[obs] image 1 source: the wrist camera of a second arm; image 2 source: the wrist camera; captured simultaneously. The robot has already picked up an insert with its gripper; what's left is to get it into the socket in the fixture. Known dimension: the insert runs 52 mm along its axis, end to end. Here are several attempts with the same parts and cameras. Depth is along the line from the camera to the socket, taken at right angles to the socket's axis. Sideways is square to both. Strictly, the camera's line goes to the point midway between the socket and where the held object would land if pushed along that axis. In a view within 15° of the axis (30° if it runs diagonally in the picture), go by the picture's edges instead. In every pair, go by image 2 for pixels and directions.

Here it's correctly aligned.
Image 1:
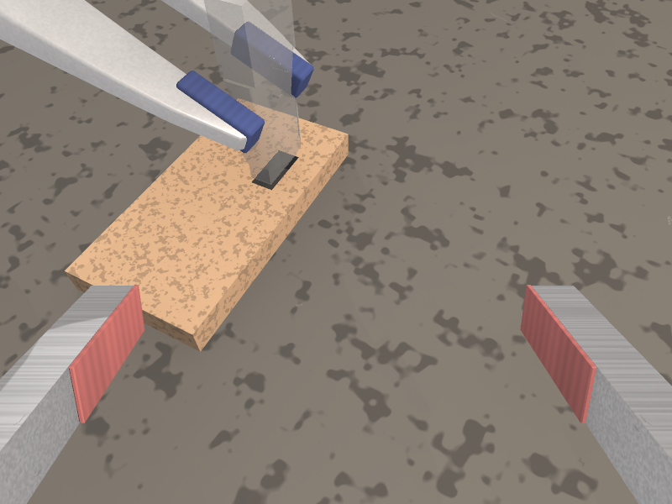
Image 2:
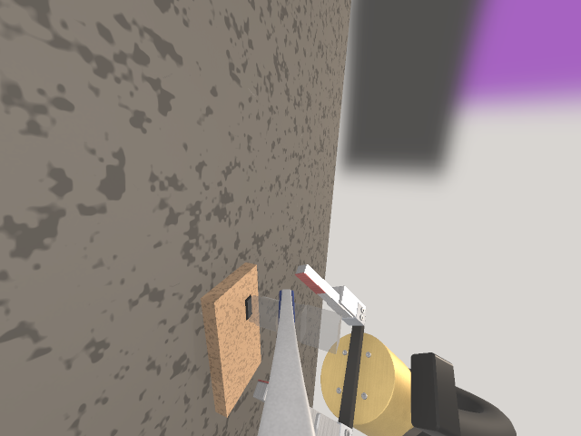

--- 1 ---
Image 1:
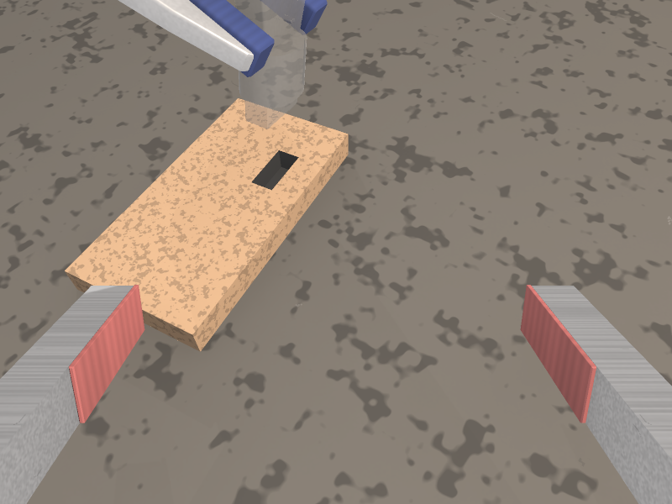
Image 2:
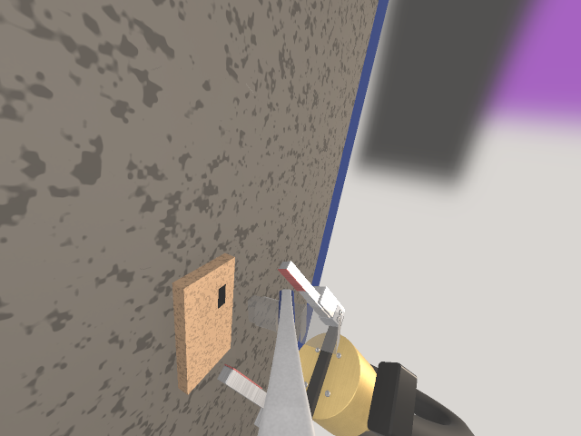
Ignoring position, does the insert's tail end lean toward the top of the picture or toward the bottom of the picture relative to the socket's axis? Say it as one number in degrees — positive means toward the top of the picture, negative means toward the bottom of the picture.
8

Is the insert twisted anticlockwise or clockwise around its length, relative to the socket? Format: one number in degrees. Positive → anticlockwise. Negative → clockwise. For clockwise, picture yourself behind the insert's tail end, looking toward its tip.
0

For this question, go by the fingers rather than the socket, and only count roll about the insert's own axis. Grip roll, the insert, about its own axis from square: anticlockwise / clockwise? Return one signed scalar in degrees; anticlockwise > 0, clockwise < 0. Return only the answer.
-1

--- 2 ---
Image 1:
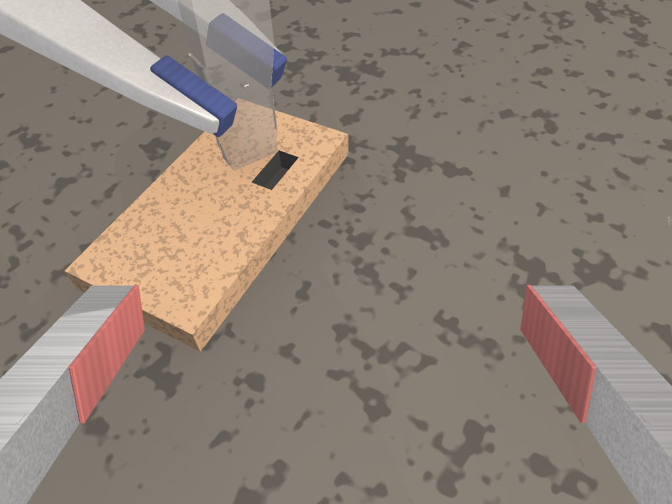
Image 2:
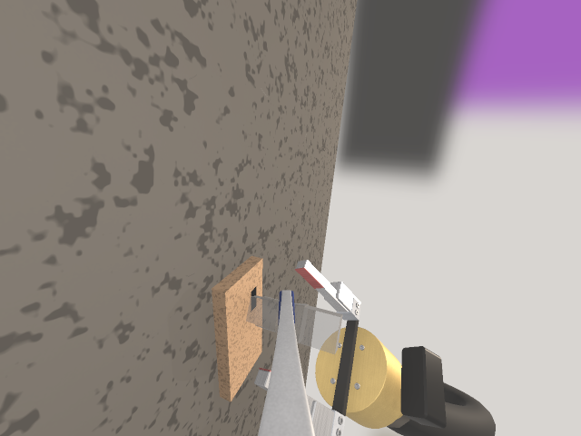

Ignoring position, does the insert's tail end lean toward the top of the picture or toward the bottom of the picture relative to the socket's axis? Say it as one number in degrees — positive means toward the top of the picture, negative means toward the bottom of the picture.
1

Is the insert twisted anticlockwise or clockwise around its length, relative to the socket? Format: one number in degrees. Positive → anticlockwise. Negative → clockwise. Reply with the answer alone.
-28

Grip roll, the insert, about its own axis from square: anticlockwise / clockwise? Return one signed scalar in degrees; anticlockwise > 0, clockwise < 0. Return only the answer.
-28
